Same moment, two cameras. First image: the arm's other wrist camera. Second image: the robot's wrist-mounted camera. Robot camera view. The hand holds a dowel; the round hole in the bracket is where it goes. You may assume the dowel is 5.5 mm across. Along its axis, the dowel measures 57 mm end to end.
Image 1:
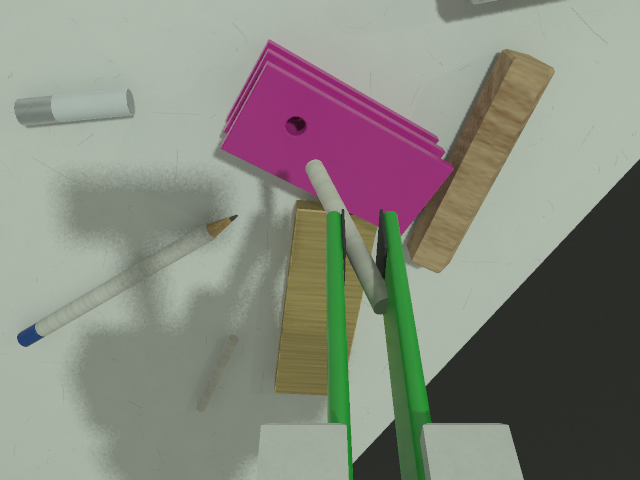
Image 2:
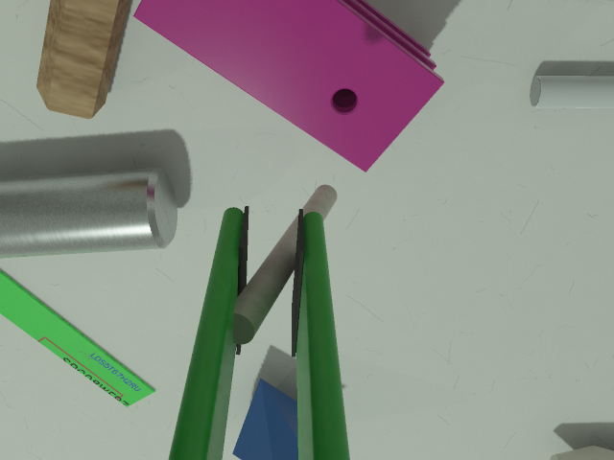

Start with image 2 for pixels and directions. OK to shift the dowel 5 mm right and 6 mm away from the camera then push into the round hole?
No. That move goes the wrong way. Tilt the dowel's tail end 12.7° right and 9.7° away from the camera, pivoting on its leading end. Move the dowel 5 mm right and 6 mm towards the camera. Then slide it straight in.
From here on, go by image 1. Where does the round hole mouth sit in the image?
(295, 126)
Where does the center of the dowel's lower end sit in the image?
(314, 167)
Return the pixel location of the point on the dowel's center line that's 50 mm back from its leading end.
(373, 284)
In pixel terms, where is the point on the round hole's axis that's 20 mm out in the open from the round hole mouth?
(296, 150)
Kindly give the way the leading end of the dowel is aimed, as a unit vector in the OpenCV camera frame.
[-0.29, -0.64, 0.71]
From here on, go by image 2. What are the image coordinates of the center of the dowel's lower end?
(325, 195)
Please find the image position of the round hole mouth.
(344, 101)
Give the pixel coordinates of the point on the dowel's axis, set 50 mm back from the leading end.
(254, 303)
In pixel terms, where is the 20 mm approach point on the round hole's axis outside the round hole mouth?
(346, 128)
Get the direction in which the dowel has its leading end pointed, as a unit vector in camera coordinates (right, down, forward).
[0.26, -0.40, 0.88]
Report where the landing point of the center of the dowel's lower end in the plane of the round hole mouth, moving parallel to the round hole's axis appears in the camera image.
(326, 120)
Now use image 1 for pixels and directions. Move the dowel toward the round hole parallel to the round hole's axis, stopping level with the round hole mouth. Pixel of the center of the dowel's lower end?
(308, 110)
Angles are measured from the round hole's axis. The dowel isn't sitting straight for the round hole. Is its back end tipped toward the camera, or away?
Away
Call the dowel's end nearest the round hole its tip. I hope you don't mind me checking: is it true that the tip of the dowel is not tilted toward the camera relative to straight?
No
